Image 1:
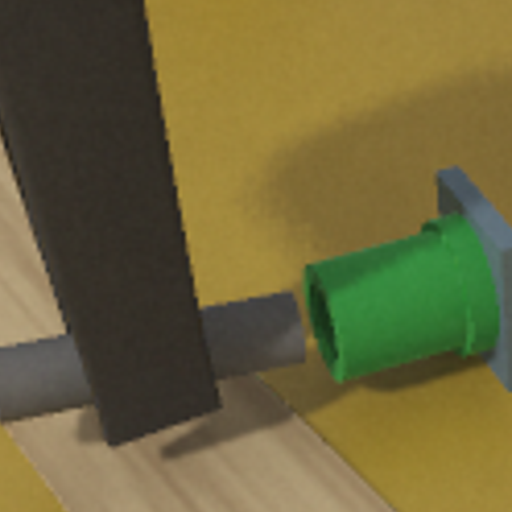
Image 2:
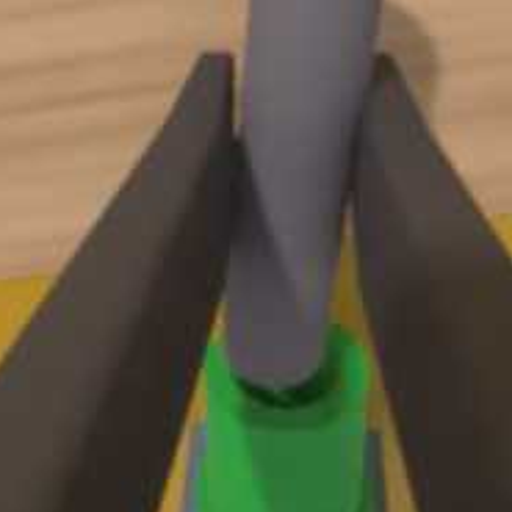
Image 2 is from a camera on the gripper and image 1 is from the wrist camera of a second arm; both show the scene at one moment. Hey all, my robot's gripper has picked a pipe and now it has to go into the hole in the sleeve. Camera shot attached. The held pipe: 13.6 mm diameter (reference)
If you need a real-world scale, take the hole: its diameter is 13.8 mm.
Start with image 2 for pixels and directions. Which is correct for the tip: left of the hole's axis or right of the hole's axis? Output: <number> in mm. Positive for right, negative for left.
-1.9

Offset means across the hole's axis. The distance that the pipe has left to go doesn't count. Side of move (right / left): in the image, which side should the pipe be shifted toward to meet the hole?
Right

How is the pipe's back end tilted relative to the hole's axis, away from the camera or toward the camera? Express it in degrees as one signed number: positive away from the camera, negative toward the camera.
-3

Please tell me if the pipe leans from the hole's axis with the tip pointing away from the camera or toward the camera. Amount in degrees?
away, 3 deg

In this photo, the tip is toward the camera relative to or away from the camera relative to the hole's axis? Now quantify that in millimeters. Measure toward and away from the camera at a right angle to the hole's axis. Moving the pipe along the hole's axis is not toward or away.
toward, 2.2 mm

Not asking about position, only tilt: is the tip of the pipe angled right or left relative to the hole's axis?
left

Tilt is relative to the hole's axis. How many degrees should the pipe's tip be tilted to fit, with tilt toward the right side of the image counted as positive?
5°
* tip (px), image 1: [296, 326]
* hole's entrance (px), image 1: [323, 323]
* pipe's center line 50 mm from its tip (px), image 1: [27, 380]
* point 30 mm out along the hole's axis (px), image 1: [168, 368]
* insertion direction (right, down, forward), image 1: [0.90, -0.28, 0.34]
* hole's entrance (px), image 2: [286, 365]
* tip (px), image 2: [272, 346]
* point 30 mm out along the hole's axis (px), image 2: [288, 183]
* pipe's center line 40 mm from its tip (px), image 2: [304, 87]
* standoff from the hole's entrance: 5.6 mm
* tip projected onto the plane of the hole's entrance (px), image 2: [271, 377]
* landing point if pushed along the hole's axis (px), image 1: [325, 318]
